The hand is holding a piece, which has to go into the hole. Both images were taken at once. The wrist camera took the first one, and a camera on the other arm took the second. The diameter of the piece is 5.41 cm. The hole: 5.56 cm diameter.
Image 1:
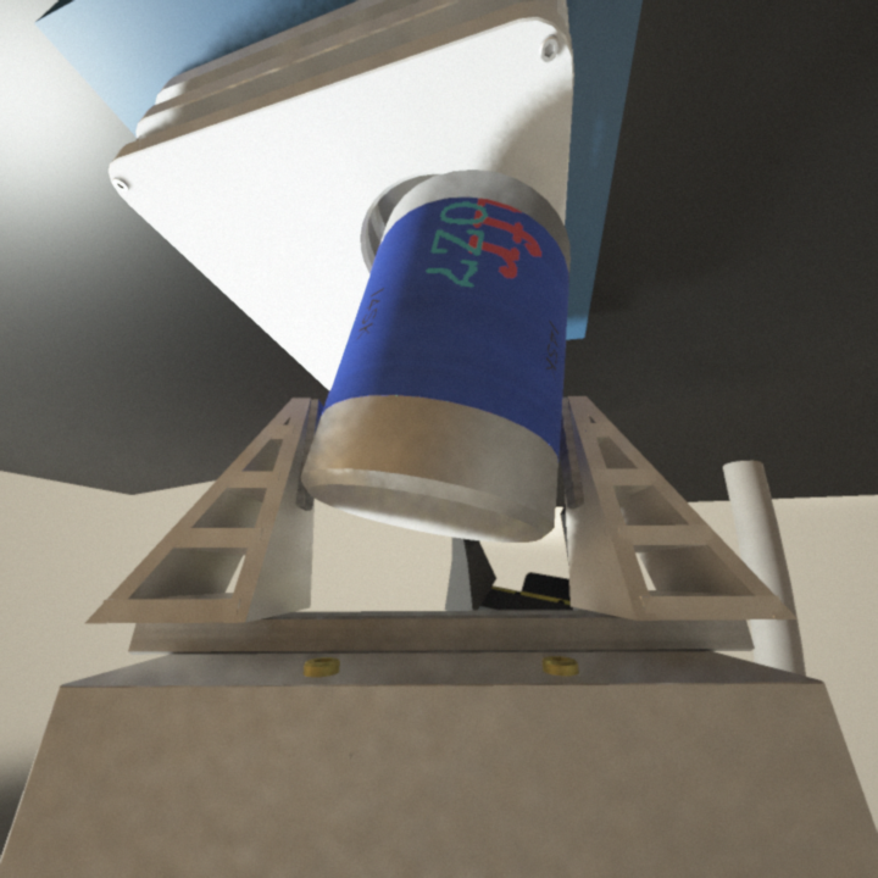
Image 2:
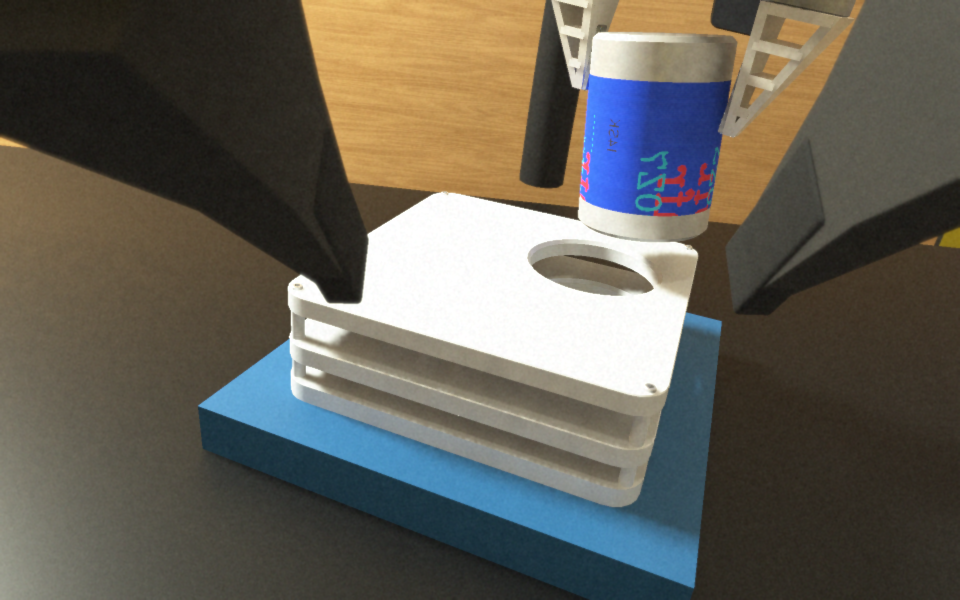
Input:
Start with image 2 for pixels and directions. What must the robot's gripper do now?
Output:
Tilt the piece's tail end 5 degrees right, pivoting on its leading end. Shift the piece 0.0159 m left and 0.0103 m towards the camera. Then slide it straight in.

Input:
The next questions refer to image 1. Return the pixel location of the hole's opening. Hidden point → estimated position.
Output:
(442, 259)

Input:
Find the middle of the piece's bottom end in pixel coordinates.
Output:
(474, 264)

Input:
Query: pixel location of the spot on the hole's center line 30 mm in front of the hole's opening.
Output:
(434, 326)

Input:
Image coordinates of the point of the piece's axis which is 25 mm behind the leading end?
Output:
(461, 331)

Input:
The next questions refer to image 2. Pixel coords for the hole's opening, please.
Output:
(594, 264)

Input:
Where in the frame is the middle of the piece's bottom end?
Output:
(641, 223)

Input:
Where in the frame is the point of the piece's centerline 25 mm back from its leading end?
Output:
(648, 166)

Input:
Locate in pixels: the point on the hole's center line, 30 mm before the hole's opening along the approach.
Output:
(607, 199)

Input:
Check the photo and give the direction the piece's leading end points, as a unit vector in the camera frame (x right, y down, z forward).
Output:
[-0.02, 0.92, 0.39]

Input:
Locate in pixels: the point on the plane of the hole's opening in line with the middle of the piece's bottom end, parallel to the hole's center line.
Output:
(632, 263)

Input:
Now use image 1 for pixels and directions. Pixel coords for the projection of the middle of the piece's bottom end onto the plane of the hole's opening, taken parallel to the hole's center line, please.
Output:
(477, 220)
